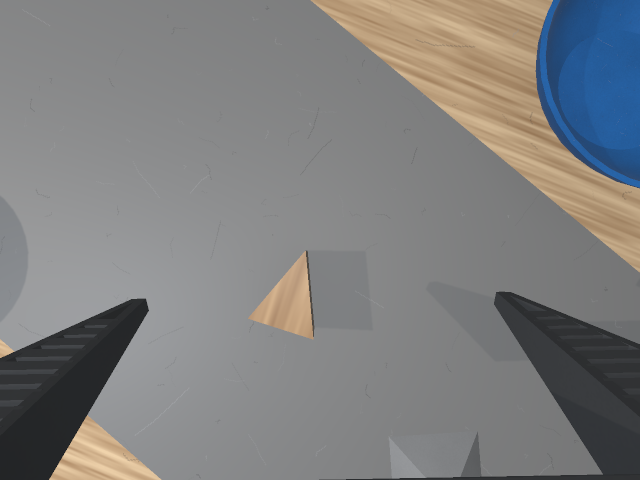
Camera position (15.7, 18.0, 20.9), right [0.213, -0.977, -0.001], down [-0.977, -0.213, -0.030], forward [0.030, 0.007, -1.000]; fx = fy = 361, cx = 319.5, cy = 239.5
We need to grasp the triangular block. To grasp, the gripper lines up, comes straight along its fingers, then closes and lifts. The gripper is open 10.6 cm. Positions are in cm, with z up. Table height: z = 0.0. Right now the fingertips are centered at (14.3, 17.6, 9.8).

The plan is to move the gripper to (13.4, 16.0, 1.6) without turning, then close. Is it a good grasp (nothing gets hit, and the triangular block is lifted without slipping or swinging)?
Yes.

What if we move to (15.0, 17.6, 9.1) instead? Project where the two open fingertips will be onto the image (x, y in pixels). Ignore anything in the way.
(162, 279) and (489, 273)

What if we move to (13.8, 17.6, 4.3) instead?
(203, 295) and (434, 291)

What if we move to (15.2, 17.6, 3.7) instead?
(213, 266) and (436, 262)

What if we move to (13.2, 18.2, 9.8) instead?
(119, 334) and (468, 327)
